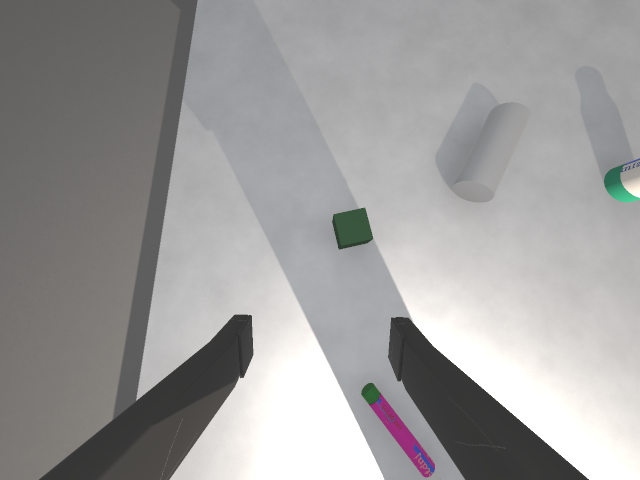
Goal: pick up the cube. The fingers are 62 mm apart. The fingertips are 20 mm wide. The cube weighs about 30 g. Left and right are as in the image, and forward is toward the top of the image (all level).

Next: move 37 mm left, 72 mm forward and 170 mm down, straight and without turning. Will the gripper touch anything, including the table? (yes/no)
yes

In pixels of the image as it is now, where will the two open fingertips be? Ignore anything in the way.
(264, 239) and (316, 239)

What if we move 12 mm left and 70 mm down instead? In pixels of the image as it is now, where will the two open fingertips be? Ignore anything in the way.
(263, 312) and (347, 314)

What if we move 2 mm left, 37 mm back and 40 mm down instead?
(266, 383) and (370, 385)

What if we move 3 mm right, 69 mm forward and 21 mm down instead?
(273, 203) and (379, 205)

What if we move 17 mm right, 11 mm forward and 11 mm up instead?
(287, 313) and (436, 315)

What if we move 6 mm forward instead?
(253, 321) and (388, 324)

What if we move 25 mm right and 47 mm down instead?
(312, 317) and (408, 319)

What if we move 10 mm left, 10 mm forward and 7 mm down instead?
(238, 310) and (364, 312)

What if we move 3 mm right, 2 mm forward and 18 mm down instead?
(267, 323) and (384, 325)
